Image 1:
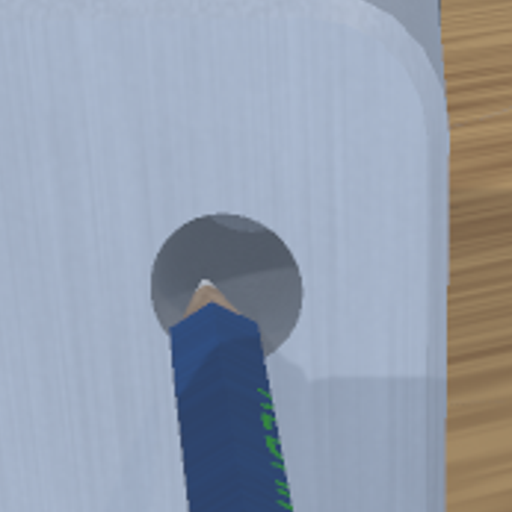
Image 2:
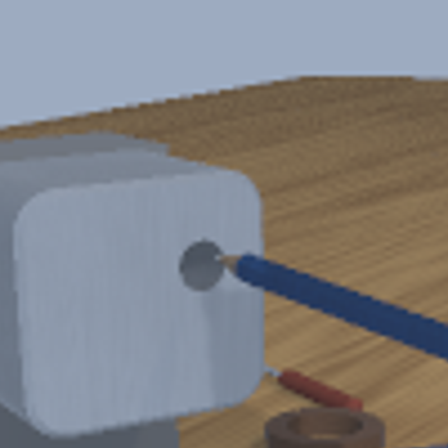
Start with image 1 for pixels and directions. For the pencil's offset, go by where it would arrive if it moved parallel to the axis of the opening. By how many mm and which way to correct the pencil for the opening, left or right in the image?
1.7 mm right
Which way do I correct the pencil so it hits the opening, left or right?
right
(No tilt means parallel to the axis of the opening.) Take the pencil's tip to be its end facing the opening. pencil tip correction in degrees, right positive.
8
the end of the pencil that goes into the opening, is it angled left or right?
left
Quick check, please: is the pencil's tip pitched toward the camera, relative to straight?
Yes
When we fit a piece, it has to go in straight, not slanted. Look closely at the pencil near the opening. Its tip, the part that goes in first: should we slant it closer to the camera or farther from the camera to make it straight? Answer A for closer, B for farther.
B
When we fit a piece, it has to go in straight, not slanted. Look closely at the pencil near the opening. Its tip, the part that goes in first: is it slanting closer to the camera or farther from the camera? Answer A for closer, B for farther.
A
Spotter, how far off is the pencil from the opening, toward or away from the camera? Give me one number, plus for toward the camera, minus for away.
+3.4 mm
